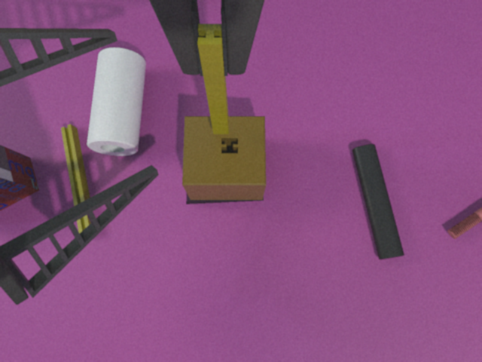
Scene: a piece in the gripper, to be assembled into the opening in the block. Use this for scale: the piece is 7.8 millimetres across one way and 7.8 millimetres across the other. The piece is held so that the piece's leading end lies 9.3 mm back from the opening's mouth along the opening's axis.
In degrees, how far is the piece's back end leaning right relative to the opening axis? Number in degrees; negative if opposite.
0
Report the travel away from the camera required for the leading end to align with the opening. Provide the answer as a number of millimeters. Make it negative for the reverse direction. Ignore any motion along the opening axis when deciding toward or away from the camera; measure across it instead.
-7.2
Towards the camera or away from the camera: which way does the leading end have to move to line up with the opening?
towards
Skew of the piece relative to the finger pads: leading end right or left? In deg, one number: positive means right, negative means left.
0
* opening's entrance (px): (229, 145)
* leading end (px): (221, 127)
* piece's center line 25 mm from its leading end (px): (218, 106)
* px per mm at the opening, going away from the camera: 1.8
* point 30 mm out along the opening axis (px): (228, 123)
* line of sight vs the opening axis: 20°
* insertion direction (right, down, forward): [0.00, 0.25, 0.97]
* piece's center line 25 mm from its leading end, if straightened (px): (218, 106)
